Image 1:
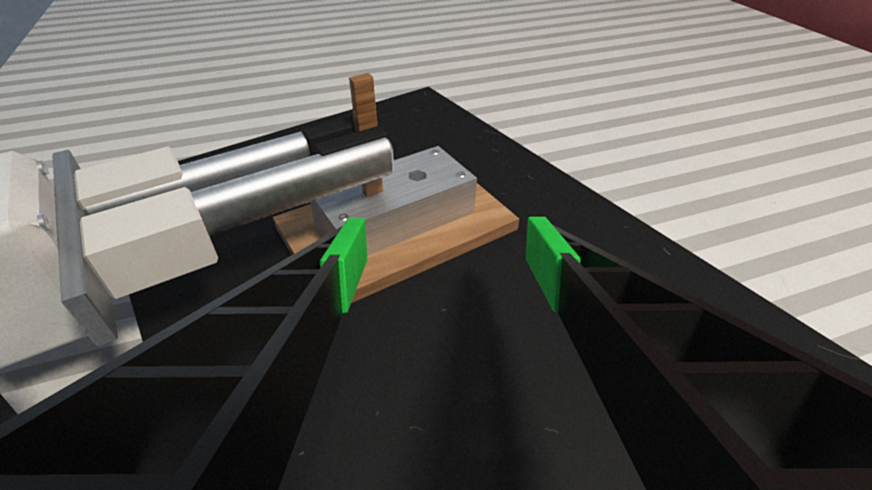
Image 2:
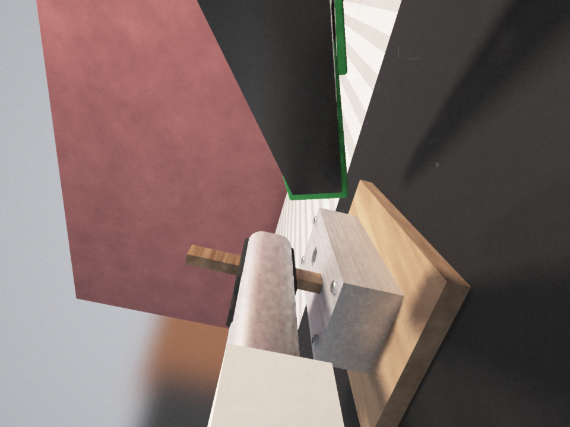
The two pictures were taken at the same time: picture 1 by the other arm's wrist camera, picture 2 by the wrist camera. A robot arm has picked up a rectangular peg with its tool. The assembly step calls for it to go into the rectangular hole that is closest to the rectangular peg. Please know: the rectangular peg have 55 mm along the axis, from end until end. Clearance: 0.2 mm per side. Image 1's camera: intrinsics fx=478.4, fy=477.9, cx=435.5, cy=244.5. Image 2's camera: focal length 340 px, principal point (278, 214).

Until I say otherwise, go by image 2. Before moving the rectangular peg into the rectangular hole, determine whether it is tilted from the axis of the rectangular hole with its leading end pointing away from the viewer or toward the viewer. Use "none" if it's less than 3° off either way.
none
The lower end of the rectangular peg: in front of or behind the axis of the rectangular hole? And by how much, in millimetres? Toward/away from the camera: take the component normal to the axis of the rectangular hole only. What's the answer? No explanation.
0 mm
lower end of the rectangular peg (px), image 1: (372, 191)
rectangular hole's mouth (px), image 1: (372, 191)
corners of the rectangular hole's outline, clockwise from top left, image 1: (361, 191), (378, 185), (383, 190), (366, 196)
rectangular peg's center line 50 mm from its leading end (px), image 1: (362, 88)
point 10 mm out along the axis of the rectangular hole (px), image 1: (370, 173)
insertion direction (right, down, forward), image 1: [0.00, 0.74, 0.68]
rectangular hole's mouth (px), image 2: (319, 283)
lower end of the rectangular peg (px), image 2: (319, 283)
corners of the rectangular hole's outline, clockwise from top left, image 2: (320, 273), (323, 284), (319, 295), (317, 283)
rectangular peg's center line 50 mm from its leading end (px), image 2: (200, 256)
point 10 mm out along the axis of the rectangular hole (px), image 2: (296, 278)
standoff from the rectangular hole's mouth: 0 mm
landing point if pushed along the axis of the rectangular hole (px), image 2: (320, 283)
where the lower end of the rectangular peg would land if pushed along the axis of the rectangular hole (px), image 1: (373, 191)
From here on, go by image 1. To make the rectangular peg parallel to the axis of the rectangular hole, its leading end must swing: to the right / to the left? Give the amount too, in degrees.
0°
